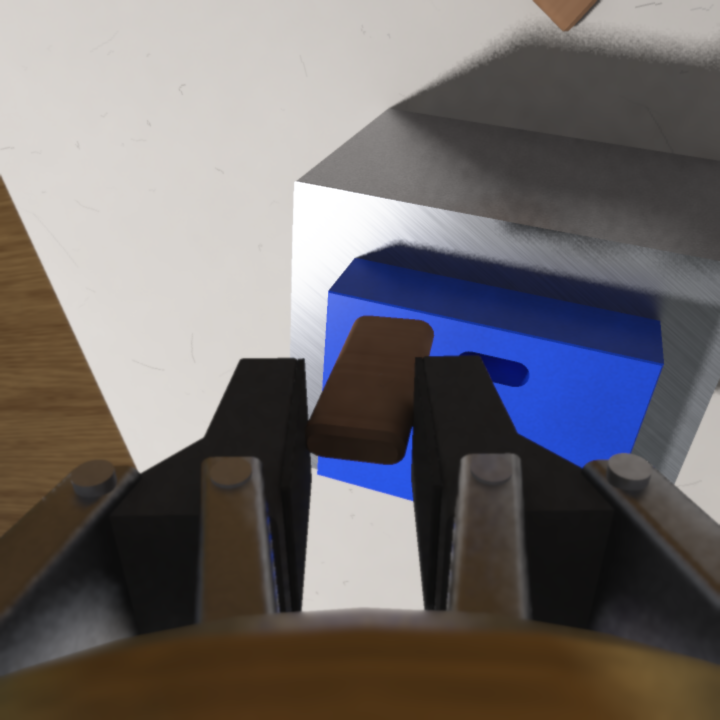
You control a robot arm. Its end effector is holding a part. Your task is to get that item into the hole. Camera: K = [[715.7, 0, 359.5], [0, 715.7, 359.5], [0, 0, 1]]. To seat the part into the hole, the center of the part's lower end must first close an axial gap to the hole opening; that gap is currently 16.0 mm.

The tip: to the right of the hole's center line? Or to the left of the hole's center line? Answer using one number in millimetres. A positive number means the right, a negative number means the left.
-20.8
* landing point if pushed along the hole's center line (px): (414, 293)
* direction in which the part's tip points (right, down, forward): [0.20, -0.49, 0.85]
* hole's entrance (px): (492, 369)
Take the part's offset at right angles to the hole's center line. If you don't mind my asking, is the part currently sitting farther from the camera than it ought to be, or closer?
closer
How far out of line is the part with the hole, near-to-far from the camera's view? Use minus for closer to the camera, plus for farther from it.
-9.8 mm
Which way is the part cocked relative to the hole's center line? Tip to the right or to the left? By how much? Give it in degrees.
left, 5.4°
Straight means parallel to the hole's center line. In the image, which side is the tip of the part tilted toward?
Left
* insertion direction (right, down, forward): [0.30, -0.50, 0.81]
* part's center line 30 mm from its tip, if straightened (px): (342, 421)
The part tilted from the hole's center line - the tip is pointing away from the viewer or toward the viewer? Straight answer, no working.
away
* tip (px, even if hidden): (393, 329)
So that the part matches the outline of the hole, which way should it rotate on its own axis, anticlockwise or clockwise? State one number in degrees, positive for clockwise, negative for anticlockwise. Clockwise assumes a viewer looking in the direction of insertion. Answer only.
+5.5
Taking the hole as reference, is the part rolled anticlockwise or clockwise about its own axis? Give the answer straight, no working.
anticlockwise
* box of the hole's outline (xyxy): [455, 351, 529, 387]
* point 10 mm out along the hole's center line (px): (484, 395)
